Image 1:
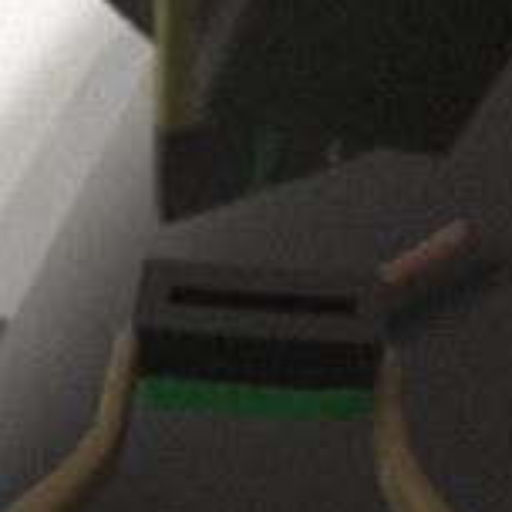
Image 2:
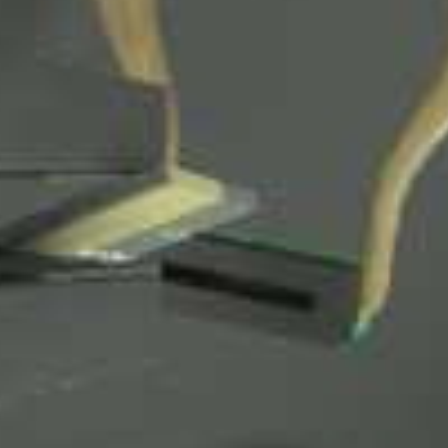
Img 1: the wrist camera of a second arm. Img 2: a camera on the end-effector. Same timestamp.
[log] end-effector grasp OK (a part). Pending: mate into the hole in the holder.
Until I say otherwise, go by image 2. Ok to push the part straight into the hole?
Not yet. Swing the part's back end 6° down in the image, pivoting on its leading end. Twist it 31° clockwise, as seen from its back end. Shift the part 8 mm down in the image and 3 mm away from the camera. Then slide it straight in.
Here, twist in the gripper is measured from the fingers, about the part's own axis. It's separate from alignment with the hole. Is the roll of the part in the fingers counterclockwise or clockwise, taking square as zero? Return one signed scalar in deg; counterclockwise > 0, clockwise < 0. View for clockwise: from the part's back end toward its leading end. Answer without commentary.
23
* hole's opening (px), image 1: [261, 301]
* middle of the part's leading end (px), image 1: [270, 181]
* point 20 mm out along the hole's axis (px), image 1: [268, 204]
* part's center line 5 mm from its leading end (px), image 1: [276, 148]
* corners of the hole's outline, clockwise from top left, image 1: [171, 284], [354, 297], [354, 314], [168, 301]
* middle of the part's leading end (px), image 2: [172, 233]
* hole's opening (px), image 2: [234, 286]
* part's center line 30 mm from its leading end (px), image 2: [70, 214]
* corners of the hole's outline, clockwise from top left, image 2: [159, 260], [315, 293], [311, 312], [156, 278]
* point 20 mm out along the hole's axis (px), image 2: [193, 295]
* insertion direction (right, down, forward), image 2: [0.32, 0.01, 0.95]
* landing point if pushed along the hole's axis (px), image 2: [244, 227]
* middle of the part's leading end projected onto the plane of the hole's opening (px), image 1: [258, 357]
